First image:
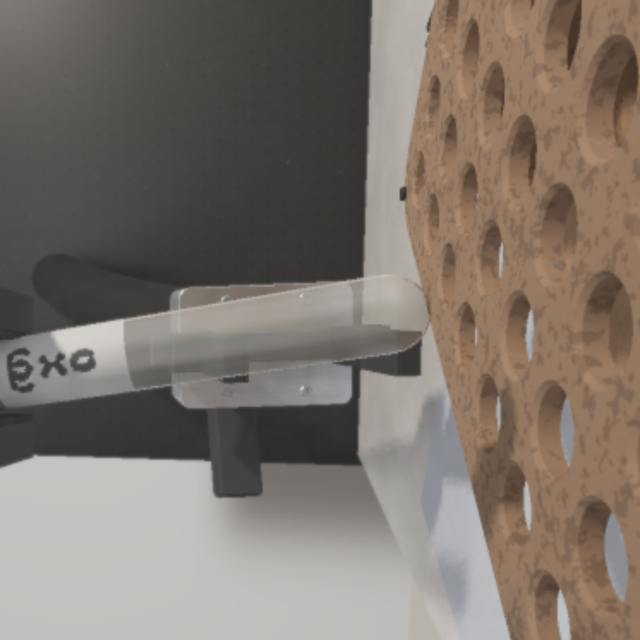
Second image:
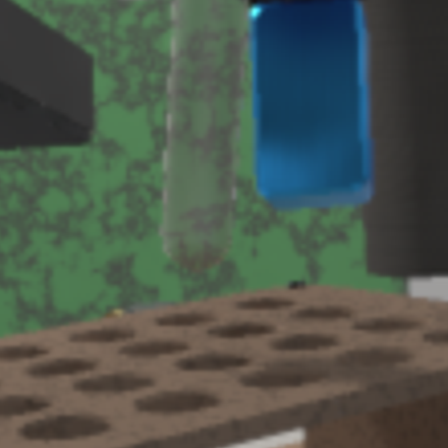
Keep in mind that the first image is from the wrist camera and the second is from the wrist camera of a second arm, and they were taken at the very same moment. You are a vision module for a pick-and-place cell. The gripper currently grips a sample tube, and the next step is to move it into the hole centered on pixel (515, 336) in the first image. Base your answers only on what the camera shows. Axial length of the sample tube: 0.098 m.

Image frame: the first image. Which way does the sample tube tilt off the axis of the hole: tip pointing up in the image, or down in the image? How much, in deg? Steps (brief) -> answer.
Tip at (429, 307)
50 mm back along its center line: (124, 355)
If it were straight, that would be at (120, 315)
The difference has a component of 40.3 px down in the image
At about 5.6 px/mm, that's 40.3 / 5.6 = 7.2 mm
Its tail end leans asin(7.2 / 50) = 8° that way, so its tip points up in the image
Final answer: Up, 8°
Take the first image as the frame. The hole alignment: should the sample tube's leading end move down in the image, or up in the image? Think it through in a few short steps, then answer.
Tip at (429, 307), hole at (515, 336)
Gap along the axis ≈ 15.3 mm
Pushed straight in, it lands at (538, 304)
Its miss has a component of 30.6 px up in the image
Scale that way ≈ 6.26 px/mm
Offset = 30.6 / 6.26 = 4.9 mm
Final answer: Down
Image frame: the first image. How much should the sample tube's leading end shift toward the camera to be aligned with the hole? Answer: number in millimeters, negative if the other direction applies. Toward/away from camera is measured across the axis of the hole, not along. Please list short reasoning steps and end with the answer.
The first image: tip at (429, 307), hole at (515, 336)
The second image: tip at (194, 268), hole at (216, 361)
Let g be the gap along the axis, d the offset away from the first image's camera, and s the offset downward in the first image
s ≈ -4.9 mm
In the first image it looks 11.6 mm out along the axis: 0.95 g + 0.31 d + 0.01 s = 11.6
In the second image it looks 17.0 mm out along the axis: 0.98 g - 0.2 d - 0.05 s = 17.0
Solving: g = 15.2 mm, d = -9.1 mm
Final answer: -9.1
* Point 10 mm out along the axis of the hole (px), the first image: (449, 337)
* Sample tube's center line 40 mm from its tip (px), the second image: (208, 41)
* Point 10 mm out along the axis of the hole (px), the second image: (211, 305)
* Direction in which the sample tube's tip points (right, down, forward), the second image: [-0.06, 0.96, 0.27]
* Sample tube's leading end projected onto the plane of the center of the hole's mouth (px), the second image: (201, 351)
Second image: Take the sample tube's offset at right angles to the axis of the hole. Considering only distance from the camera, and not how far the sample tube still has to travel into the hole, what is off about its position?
It is too far from the camera
